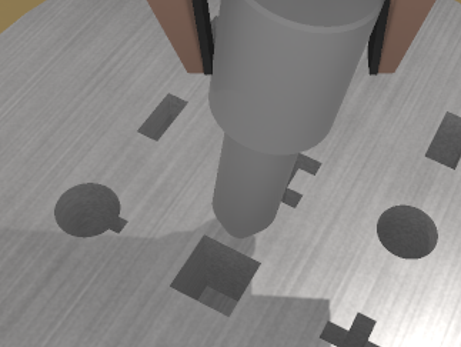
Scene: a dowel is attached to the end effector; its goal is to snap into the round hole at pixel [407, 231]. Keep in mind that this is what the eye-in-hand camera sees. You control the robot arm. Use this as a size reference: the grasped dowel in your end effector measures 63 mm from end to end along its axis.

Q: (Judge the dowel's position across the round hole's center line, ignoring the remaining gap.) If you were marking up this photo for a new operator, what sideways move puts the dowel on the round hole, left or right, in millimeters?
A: Right, 35.0 mm
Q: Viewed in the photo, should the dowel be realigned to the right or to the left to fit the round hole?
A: Right
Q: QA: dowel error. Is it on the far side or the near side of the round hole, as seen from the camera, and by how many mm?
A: Near side, 12.2 mm
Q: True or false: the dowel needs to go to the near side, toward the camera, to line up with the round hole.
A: False
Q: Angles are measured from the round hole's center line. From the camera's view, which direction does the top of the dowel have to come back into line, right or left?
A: Left
